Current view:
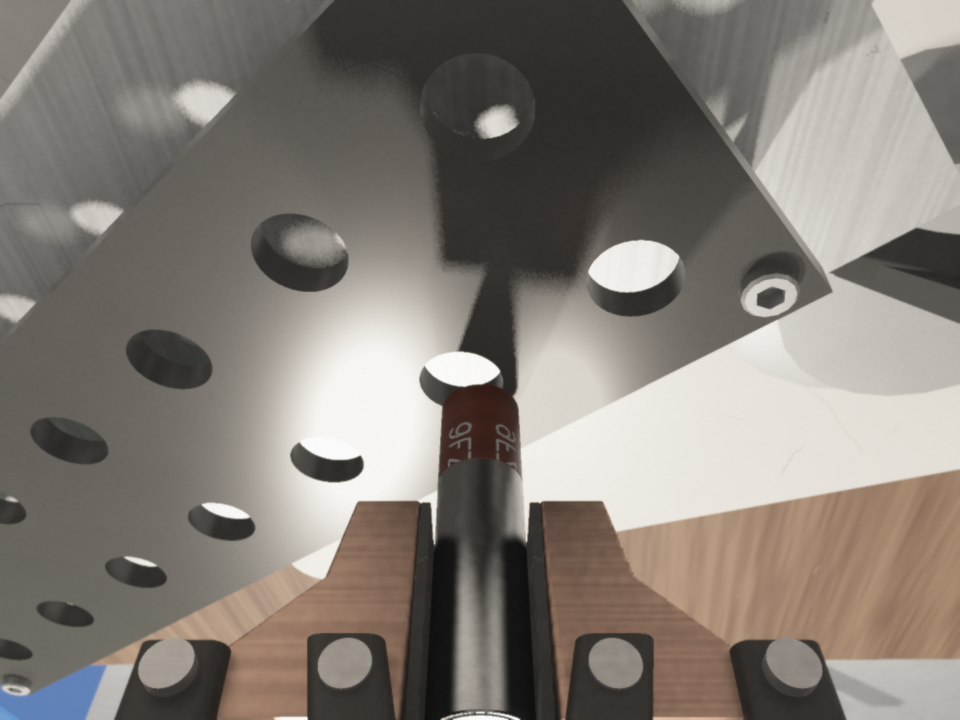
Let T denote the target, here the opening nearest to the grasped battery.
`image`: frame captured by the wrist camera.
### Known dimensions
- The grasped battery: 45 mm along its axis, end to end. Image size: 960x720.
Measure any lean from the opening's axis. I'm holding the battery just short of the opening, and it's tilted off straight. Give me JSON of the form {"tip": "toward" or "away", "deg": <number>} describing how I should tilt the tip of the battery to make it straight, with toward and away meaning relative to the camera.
{"tip": "toward", "deg": 5}

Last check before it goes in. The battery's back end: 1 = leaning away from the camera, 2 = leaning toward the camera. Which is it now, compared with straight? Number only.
2

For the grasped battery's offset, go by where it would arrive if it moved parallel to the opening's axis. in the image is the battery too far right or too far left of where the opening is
too far right

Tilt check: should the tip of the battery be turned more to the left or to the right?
right

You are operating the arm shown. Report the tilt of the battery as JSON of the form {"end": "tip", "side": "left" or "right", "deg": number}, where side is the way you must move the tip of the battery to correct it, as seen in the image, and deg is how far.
{"end": "tip", "side": "right", "deg": 2}

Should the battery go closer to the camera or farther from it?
Closer

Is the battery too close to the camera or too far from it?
Too far
